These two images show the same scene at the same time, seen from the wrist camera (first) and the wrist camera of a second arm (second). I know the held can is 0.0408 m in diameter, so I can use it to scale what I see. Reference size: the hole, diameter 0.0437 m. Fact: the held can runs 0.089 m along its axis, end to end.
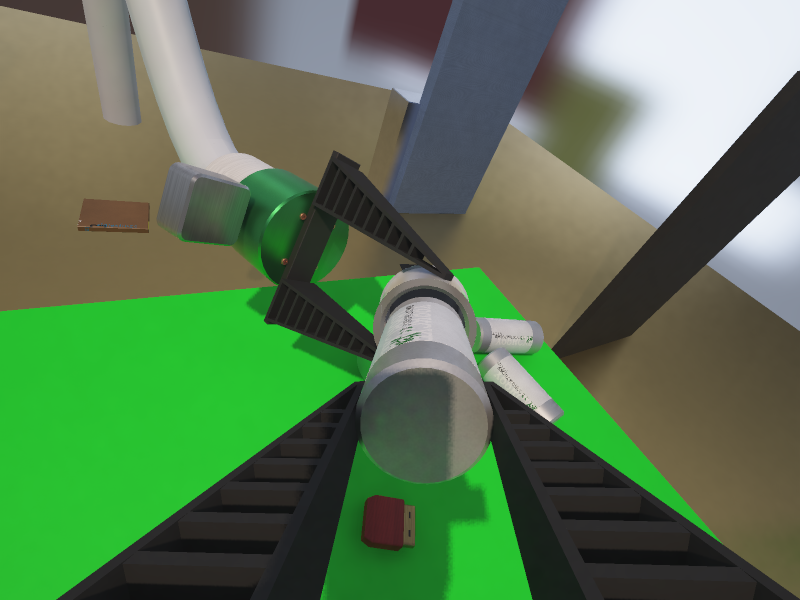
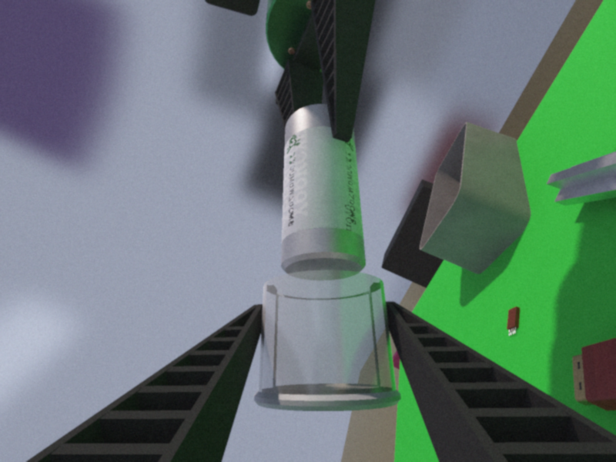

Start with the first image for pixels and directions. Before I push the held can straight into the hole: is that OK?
Yes. It's lined up and straight, so push it straight in.
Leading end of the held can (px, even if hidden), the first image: [424, 334]
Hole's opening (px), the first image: [424, 329]
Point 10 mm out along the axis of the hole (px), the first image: [424, 335]
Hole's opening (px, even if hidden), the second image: [323, 287]
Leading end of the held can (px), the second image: [323, 270]
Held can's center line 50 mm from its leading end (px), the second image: [320, 182]
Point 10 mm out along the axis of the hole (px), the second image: [322, 267]
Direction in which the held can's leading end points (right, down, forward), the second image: [0.01, 0.91, -0.40]
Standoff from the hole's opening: 8.4 mm
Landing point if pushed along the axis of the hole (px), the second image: [323, 287]
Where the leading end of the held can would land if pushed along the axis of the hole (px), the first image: [424, 330]
